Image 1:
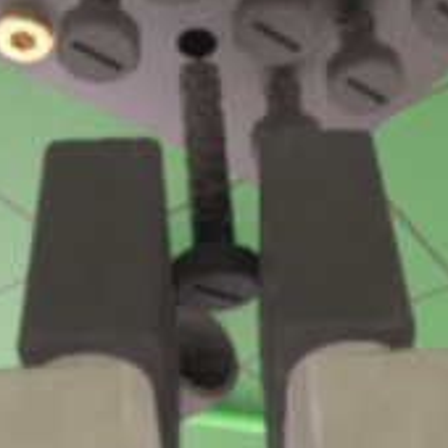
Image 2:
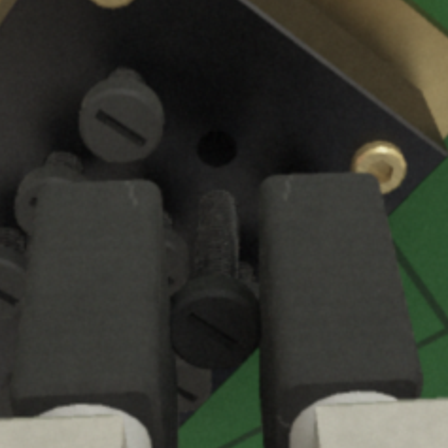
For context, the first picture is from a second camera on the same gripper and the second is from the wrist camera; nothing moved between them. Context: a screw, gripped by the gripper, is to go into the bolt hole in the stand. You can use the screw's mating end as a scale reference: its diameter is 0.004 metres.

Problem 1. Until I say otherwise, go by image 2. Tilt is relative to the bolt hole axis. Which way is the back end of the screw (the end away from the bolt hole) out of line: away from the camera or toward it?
Toward it

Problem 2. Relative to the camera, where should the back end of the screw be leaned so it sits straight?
Away from the camera

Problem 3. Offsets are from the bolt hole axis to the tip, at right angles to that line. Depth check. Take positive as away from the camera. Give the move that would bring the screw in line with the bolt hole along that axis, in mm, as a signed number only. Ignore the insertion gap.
-3

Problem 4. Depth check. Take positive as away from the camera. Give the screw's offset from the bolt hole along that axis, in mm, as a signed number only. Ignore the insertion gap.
+3

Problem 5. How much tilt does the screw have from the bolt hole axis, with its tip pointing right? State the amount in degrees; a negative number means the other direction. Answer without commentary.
2
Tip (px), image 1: (198, 71)
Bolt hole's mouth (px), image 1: (197, 43)
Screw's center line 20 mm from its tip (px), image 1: (214, 255)
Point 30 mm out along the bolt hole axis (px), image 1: (205, 292)
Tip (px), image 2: (218, 207)
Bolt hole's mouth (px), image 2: (217, 149)
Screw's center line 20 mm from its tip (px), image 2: (215, 310)
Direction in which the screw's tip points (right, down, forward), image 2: [-0.02, -0.51, 0.86]
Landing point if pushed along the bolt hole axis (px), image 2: (216, 173)
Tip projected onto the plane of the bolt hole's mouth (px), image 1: (197, 21)

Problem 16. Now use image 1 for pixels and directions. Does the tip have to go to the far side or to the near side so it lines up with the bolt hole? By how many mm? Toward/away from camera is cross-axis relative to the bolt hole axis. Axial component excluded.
Far side, 3 mm

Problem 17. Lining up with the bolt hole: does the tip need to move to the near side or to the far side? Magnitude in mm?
Far side, 3 mm
